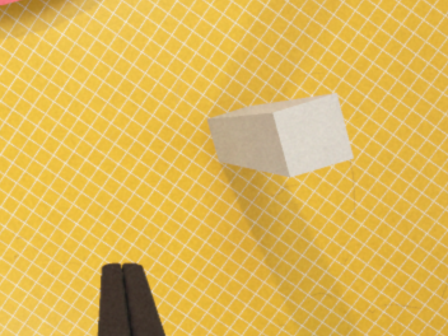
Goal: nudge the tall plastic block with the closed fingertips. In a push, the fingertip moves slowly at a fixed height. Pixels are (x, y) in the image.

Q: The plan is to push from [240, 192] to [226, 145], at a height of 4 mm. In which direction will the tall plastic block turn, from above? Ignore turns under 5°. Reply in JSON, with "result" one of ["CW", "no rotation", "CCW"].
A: {"result": "CW"}
